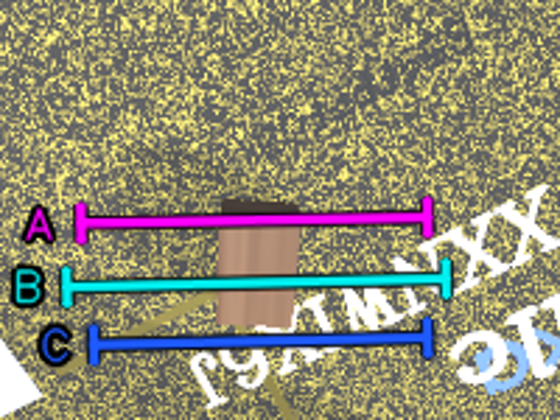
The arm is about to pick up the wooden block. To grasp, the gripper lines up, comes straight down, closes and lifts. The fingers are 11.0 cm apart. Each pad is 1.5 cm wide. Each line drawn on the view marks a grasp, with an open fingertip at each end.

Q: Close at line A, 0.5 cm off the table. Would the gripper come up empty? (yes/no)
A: no
